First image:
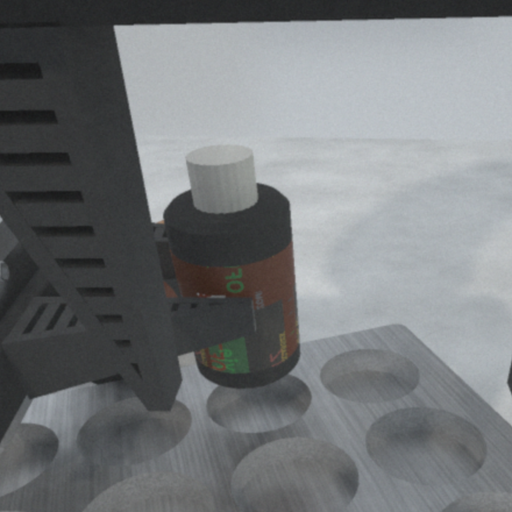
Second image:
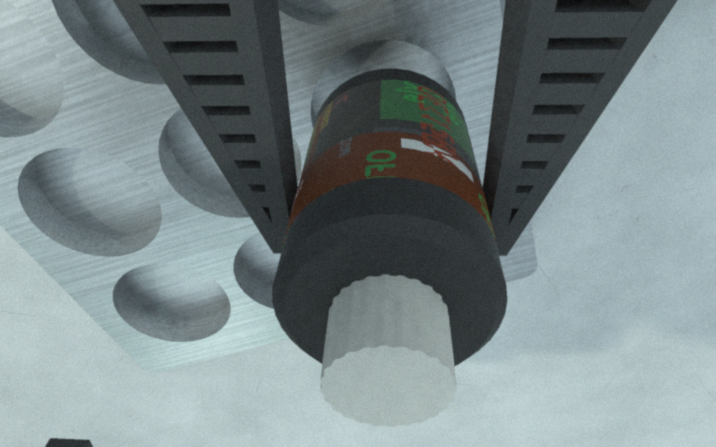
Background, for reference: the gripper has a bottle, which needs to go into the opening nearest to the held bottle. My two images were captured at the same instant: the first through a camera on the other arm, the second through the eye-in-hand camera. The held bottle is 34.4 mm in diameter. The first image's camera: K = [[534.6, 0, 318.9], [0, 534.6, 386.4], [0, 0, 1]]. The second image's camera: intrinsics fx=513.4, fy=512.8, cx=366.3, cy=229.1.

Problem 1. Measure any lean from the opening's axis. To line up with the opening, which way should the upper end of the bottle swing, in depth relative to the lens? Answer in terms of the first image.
Away from the lens
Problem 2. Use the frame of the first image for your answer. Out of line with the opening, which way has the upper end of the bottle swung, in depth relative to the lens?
Toward the lens
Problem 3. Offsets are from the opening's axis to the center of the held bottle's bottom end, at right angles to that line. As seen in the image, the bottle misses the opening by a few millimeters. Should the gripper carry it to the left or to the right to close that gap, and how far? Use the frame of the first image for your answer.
To the right, 2 mm
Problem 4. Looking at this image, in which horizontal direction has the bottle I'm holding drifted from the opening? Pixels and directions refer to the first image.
To the left.
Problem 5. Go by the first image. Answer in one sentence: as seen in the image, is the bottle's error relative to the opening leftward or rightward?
Its error is leftward.
